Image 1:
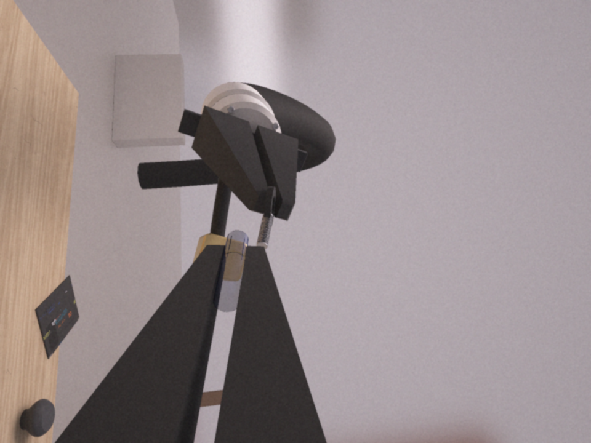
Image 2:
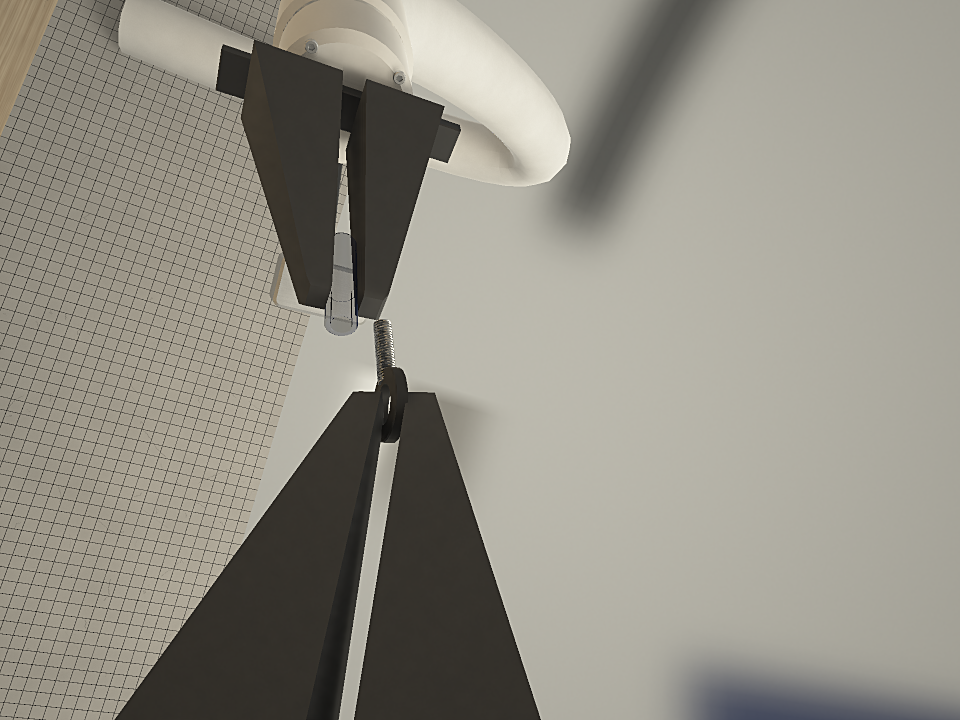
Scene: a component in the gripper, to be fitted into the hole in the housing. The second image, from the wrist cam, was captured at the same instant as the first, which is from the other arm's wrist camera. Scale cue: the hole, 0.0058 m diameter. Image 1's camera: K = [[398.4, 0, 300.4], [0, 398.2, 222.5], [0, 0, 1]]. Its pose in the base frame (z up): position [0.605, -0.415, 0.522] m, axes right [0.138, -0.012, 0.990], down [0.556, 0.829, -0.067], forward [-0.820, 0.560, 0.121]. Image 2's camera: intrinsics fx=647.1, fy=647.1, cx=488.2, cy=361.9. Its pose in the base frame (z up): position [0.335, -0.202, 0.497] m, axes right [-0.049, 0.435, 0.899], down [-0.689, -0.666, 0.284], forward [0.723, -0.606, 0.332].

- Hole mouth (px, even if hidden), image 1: (237,238)
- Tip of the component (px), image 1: (261,246)
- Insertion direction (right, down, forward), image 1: [0.02, 0.56, -0.83]
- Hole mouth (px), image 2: (341,325)
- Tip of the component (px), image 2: (382,323)
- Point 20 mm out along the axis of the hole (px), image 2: (340,379)
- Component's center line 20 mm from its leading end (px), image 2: (388,388)
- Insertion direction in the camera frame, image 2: [-0.15, -0.72, 0.68]
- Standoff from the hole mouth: 1.9 mm
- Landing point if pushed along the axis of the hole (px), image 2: (382,319)
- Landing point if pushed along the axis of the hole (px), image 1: (261,248)
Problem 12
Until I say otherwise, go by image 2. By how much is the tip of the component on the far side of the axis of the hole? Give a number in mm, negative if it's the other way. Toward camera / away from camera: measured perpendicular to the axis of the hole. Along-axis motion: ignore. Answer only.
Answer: -2.0
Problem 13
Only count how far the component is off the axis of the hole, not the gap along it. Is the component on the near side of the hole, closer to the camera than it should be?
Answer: Yes
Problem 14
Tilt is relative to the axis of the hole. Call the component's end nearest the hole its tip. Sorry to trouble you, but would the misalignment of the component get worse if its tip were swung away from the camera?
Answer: No
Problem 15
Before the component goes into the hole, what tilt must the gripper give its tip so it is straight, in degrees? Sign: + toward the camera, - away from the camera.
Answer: -13°
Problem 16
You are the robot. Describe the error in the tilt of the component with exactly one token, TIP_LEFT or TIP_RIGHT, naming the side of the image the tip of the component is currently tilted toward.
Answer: TIP_LEFT
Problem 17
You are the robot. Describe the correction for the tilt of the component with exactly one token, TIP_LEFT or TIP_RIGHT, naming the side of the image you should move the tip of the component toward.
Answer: TIP_RIGHT
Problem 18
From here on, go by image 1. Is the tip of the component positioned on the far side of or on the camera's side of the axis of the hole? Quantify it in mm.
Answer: 3.8 mm to the far side
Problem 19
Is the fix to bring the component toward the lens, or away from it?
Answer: Toward the lens, 3.8 mm.
